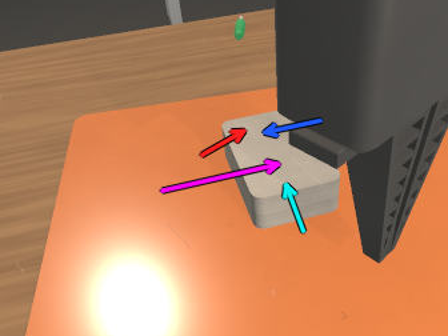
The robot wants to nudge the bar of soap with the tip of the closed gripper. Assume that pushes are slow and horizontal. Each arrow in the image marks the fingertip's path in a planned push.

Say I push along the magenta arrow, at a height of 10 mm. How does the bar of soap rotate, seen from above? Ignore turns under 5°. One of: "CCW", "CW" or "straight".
straight
